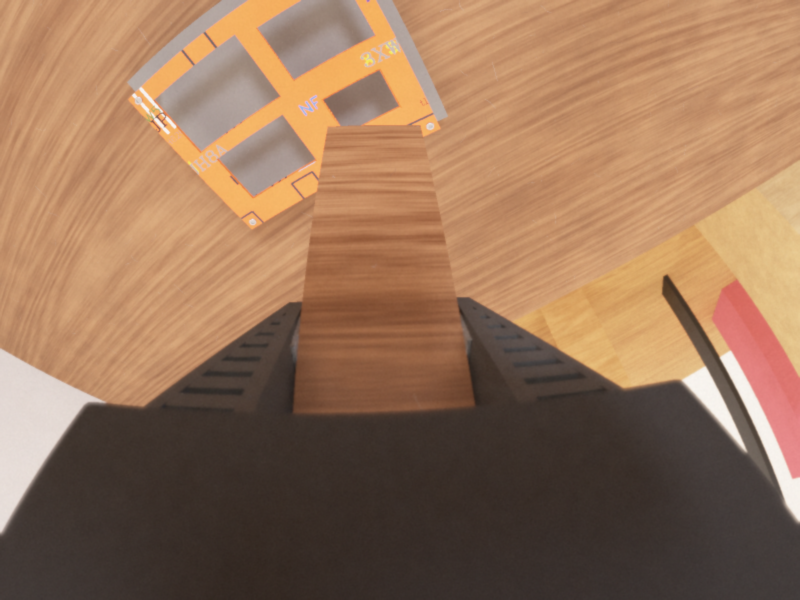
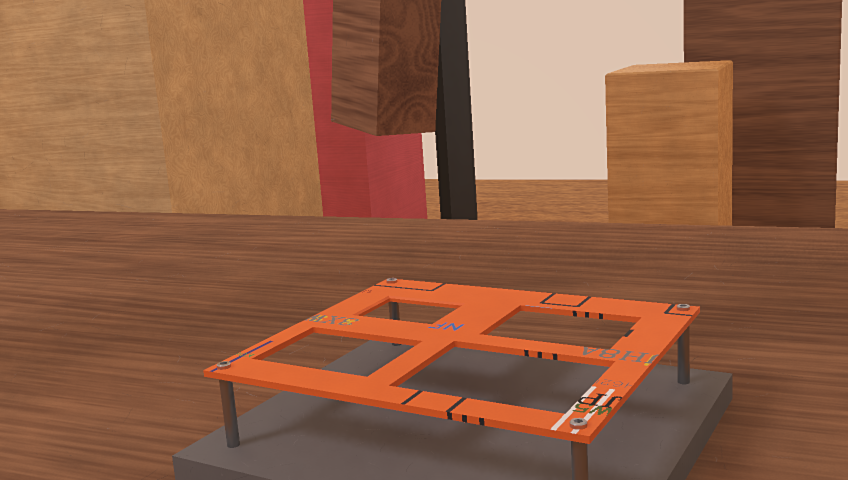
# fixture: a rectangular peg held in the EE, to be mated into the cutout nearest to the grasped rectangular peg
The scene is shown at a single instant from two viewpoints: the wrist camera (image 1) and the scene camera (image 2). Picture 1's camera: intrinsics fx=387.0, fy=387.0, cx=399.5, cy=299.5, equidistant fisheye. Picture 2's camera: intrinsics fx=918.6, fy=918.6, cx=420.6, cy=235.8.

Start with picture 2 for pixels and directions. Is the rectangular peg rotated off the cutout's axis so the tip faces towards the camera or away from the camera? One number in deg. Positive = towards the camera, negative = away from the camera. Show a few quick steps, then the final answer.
If it were straight, the rectangular peg would be seen about 84° from end-on
It's seen about 81° from end-on
Its rear end leans 84 - 81 = 3° towards the camera, so its tip points away from the camera
Answer: -3
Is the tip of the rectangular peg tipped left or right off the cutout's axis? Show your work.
Tip at x=382, y=126
30 mm back along its center line: x=384, y=53
If it were straight, that would be at x=376, y=53
The difference has a component of 7.9 px right
At about 2.44 px/mm, that's 7.9 / 2.44 = 3.2 mm
Its rear end leans asin(3.2 / 30) = 6° that way, so its tip points left
Answer: left
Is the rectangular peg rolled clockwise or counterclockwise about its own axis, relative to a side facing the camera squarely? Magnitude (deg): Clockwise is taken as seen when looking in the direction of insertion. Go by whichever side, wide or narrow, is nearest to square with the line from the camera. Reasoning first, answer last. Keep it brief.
Across its tip, its midline runs from x=352, y=128 to x=410, y=124
Square to the camera, that would run from x=348, y=125 to x=415, y=127
So it's rolled about 31° counterclockwise
Answer: counterclockwise, 31 degrees
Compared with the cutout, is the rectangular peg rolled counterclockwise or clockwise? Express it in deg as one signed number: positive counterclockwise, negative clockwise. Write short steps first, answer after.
Across its tip, its midline runs from x=352, y=128 to x=410, y=124
Matched to the cutout, that would run from x=363, y=130 to x=399, y=122
So it's rolled about 27° clockwise
Answer: -27
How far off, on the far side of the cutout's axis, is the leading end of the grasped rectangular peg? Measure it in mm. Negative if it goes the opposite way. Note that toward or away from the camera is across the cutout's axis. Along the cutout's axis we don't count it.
-5.8
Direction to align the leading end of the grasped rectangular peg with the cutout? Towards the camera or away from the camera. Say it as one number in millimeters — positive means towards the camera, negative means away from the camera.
-5.8
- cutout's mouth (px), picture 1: x=361, y=103
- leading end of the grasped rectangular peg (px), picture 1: x=374, y=153
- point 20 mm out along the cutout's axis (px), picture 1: x=365, y=115
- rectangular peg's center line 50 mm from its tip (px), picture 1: x=376, y=232
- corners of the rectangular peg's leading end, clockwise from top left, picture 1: x=327, y=126, x=420, y=125, x=416, y=178, x=332, y=180
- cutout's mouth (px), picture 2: x=409, y=309
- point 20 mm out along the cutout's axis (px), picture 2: x=405, y=265
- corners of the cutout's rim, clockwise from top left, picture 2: x=354, y=314, x=389, y=296, x=462, y=303, x=431, y=323
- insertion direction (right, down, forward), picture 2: [0.07, 0.97, 0.22]
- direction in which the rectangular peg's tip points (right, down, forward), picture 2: [-0.04, 0.96, 0.28]
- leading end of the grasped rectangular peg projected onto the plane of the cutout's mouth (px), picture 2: x=396, y=314
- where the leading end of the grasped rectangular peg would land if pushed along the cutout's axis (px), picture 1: x=358, y=92
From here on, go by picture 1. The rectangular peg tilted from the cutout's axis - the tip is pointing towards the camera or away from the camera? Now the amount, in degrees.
towards, 2 degrees
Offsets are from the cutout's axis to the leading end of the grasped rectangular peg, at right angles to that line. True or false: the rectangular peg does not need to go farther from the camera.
False
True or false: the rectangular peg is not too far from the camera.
True
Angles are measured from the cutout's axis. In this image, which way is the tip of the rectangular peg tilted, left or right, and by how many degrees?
Right, 7 degrees
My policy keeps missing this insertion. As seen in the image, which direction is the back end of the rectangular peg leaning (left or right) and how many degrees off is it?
Left, 7 degrees
